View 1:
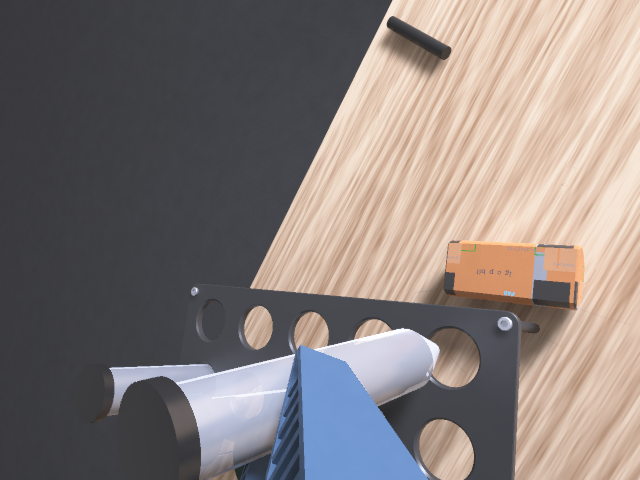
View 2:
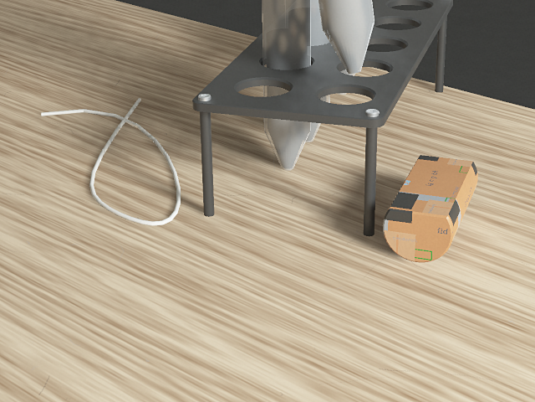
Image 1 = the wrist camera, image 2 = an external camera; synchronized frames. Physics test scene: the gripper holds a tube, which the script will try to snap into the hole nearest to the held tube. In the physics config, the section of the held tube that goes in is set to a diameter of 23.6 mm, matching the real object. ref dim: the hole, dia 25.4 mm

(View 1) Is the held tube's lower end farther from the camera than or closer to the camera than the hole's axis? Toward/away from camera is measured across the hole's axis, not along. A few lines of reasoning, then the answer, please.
View 1: tip at [433, 349], hole at [449, 357]
View 2: tip at [354, 72], hole at [346, 94]
Let g be the gap along the axis, d the offset away from view 1's camera, and s the offset downward in view 1
s ≈ -3.4 mm
In view 1 it looks 6.4 mm out along the axis: 0.35 g + 0.94 d + 0.02 s = 6.4
In view 2 it looks 9.9 mm out along the axis: 0.94 g + 0.34 d + 0.02 s = 9.9
Solving: g = 9.4 mm, d = 3.4 mm
So: Farther
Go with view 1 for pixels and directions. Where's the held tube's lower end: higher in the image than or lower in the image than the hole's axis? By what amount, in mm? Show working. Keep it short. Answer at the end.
Tip at [433, 349], hole at [449, 357]
Gap along the axis ≈ 9.3 mm
Pushed straight in, it lands at [441, 349]
Its miss has a component of 7.9 px up in the image
Scale that way ≈ 2.35 px/mm
Offset = 7.9 / 2.35 = 3.4 mm
So: Higher, 3.4 mm
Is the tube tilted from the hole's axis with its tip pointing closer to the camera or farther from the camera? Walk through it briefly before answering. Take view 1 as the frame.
If it were straight, the tube would be seen about 22° from end-on
It's seen about 31° from end-on
Its back end leans 31 - 22 = 9° farther from the camera, so its tip points closer to the camera
So: Closer
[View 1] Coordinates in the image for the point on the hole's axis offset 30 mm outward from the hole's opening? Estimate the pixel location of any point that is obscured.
[421, 358]
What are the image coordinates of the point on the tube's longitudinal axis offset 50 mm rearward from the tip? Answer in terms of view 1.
[361, 373]
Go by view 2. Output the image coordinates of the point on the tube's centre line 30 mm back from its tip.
[345, 5]
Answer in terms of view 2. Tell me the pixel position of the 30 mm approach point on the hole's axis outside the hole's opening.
[347, 29]
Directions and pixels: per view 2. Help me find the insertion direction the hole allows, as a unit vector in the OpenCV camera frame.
[0.01, 0.91, 0.42]
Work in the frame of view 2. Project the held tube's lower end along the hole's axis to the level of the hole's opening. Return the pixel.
[353, 91]
